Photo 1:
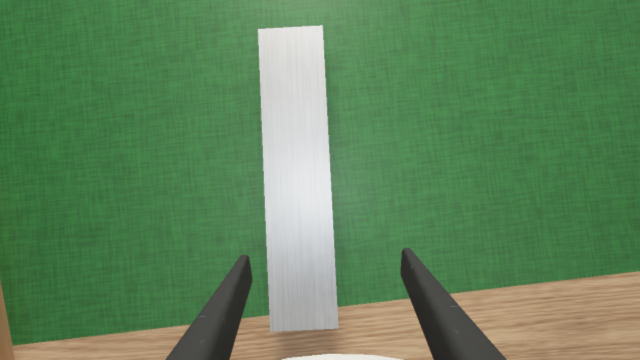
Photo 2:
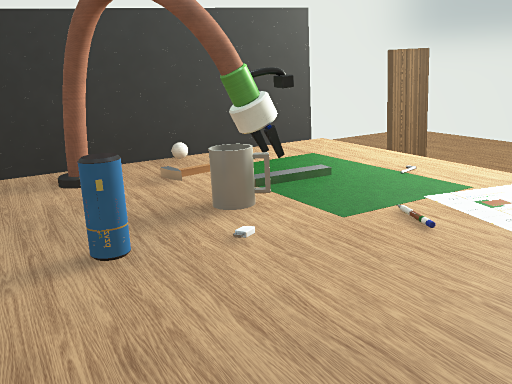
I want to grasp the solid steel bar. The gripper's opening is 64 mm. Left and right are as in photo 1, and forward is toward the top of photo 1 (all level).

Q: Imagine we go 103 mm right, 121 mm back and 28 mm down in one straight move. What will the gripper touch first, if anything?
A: The mug
